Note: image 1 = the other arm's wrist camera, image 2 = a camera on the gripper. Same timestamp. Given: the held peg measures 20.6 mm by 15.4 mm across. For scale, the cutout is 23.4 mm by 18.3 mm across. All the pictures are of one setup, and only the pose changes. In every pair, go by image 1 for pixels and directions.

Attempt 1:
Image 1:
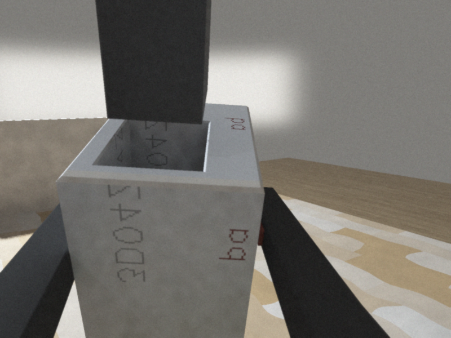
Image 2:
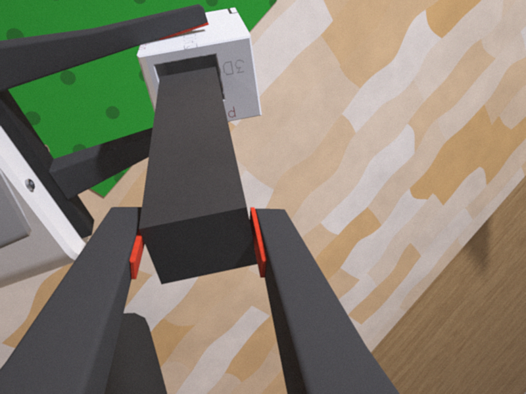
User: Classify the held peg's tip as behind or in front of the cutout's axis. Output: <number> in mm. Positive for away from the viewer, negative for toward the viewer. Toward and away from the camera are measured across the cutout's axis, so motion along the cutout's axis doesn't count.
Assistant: 0.2

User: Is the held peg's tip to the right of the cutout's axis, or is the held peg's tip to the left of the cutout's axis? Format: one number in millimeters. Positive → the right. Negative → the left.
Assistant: 0.9

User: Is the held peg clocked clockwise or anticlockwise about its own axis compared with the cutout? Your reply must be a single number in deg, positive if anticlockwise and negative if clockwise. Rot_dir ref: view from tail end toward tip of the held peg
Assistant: 0
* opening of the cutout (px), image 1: x=160, y=139

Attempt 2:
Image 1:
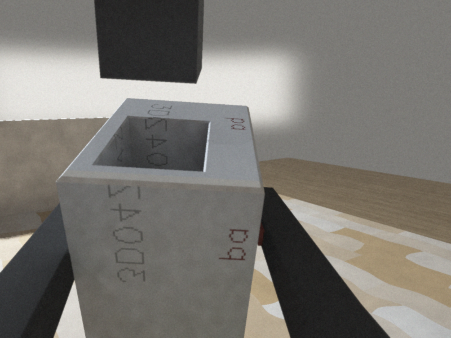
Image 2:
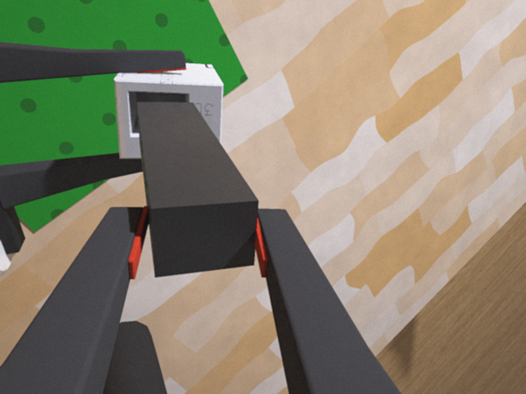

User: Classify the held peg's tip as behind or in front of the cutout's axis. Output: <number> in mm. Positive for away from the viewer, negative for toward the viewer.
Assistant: 2.8

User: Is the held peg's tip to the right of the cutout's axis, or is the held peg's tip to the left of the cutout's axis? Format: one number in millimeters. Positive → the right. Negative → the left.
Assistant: -0.1

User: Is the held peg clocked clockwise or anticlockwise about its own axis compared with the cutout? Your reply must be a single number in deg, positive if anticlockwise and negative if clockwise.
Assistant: 1
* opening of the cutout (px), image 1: x=160, y=139
